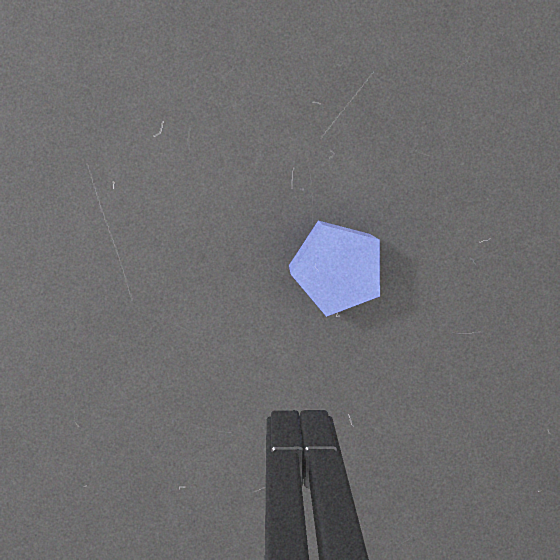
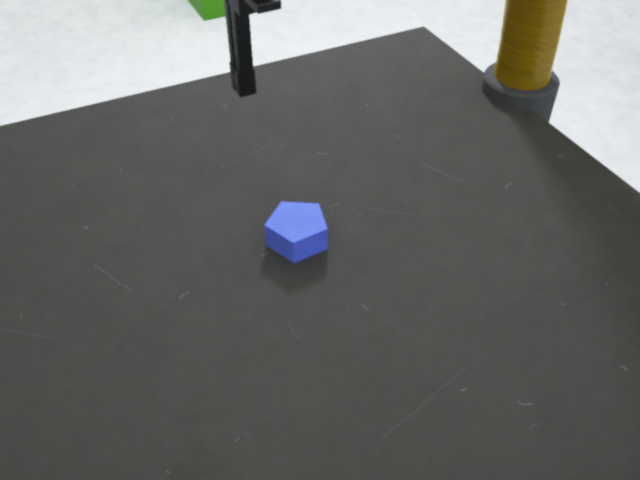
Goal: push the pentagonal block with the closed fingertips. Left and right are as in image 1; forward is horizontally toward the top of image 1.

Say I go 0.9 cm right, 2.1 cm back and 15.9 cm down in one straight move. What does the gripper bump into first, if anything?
The table
